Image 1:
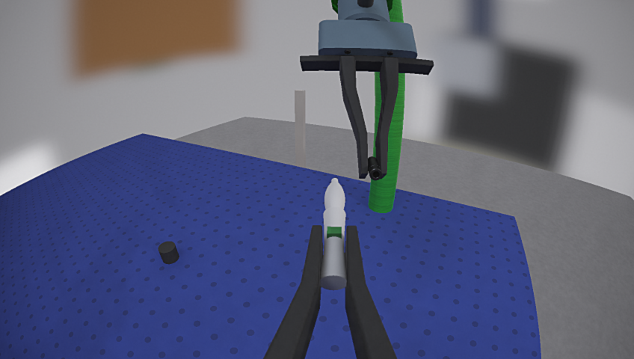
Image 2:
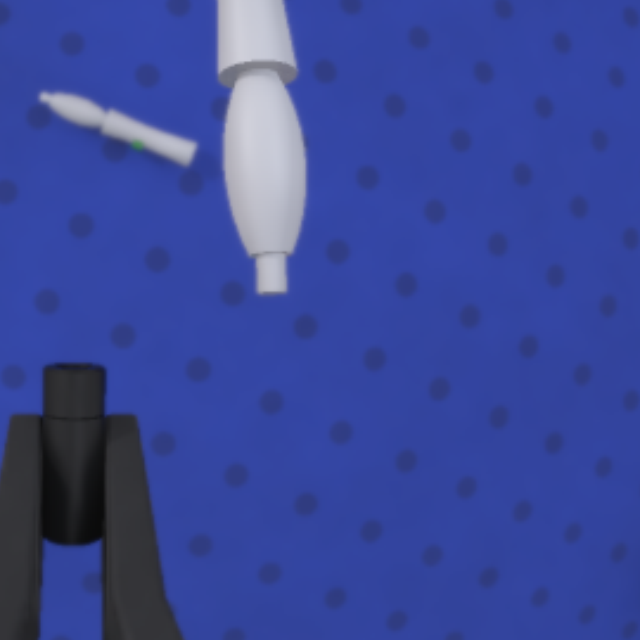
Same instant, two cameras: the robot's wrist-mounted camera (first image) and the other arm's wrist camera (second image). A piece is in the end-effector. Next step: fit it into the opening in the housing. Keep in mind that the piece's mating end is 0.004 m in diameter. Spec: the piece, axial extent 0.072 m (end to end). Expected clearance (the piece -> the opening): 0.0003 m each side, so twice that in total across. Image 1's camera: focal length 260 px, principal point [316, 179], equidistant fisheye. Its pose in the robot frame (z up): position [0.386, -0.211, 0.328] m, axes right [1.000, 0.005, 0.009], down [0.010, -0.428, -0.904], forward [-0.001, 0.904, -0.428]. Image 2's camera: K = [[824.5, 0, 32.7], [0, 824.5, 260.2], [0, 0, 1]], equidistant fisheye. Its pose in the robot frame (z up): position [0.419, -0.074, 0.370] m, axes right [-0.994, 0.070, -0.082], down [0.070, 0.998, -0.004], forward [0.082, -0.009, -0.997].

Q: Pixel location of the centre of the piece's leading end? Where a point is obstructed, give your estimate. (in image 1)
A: [334, 180]
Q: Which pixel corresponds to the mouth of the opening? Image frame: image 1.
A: [376, 174]
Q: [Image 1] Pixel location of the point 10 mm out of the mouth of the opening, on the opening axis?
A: [378, 181]
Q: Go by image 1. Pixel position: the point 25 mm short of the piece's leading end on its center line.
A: [334, 207]
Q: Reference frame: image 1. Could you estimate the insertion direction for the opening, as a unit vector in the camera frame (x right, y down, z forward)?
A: [0.08, -0.41, 0.91]
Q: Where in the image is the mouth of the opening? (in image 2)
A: [74, 366]
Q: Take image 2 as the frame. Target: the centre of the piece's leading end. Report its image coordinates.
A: [272, 293]
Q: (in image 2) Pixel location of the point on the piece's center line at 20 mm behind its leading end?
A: [263, 149]
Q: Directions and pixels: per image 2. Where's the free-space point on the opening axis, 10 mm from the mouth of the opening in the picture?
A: [74, 290]
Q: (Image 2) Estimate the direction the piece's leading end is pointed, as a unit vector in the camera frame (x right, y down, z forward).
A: [0.00, 0.99, -0.17]
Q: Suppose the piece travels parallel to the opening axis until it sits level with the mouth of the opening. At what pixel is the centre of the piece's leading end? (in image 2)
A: [270, 365]
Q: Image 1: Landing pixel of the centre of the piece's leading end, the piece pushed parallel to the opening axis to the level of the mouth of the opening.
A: [335, 174]
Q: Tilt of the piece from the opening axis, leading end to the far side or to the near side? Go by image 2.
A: Near side
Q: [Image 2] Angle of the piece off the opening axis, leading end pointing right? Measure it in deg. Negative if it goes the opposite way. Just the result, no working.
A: 2.0
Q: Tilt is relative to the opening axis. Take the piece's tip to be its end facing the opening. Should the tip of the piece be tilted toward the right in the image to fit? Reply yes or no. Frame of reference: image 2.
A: no
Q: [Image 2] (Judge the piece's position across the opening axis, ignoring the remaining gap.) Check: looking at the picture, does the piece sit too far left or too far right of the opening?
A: Too far right
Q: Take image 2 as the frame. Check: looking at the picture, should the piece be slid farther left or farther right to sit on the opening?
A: Farther left
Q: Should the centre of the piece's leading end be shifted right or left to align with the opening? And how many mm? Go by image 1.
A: 26 mm right
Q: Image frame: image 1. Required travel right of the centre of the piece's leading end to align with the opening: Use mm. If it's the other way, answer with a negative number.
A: 26
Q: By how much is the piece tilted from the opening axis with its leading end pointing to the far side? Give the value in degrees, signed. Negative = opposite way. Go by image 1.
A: -10.3
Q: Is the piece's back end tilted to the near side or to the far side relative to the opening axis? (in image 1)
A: Far side
